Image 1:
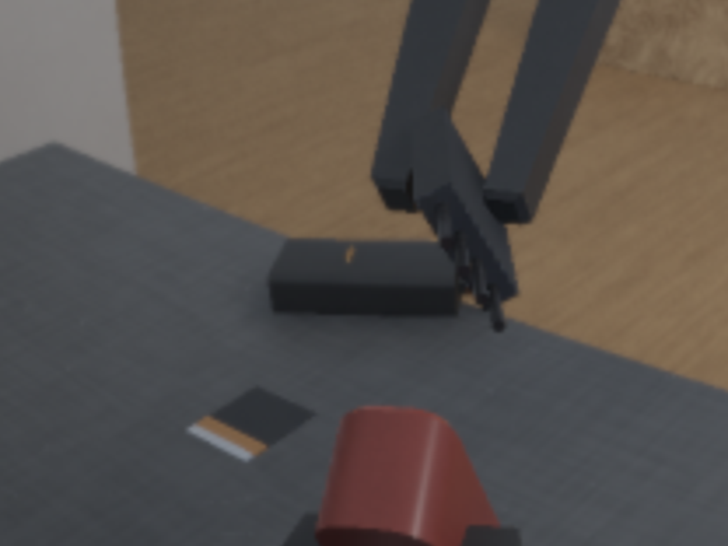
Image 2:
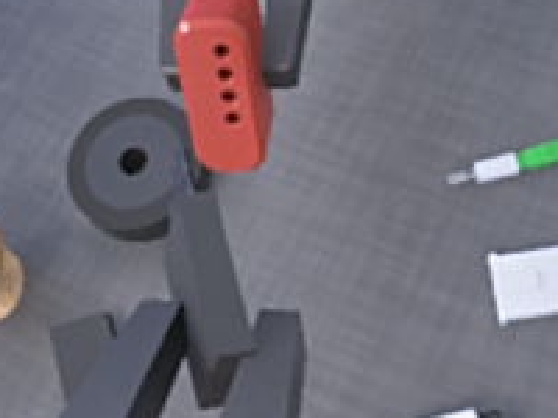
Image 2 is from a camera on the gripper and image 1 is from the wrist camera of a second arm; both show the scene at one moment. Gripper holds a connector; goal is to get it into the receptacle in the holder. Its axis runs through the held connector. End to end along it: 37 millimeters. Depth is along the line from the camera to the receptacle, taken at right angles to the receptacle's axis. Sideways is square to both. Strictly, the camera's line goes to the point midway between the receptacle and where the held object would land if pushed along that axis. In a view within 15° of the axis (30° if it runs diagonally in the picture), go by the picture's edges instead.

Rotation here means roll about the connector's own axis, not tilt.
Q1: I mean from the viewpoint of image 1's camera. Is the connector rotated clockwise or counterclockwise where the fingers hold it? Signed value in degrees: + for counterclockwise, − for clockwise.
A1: +23.8

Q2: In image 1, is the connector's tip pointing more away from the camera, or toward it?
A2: toward
